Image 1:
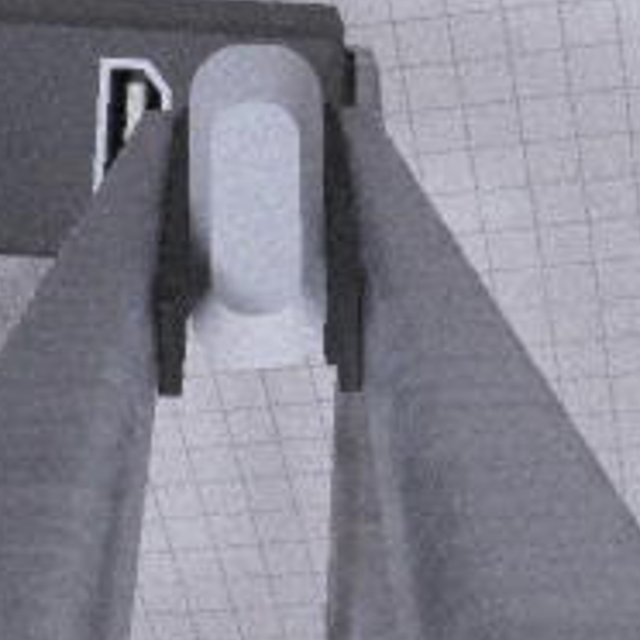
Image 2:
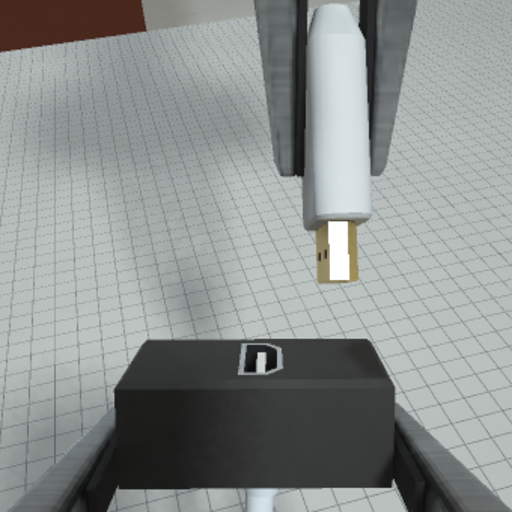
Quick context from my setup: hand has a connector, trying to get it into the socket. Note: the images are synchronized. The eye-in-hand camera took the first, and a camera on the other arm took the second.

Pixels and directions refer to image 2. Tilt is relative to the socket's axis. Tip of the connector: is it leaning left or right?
Right.

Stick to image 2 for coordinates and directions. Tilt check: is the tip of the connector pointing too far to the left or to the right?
right

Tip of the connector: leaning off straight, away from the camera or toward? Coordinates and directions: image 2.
Toward

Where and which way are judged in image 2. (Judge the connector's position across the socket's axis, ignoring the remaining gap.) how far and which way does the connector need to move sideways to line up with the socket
12 mm left

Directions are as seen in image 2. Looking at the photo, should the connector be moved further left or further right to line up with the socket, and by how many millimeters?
Further left, 12 mm
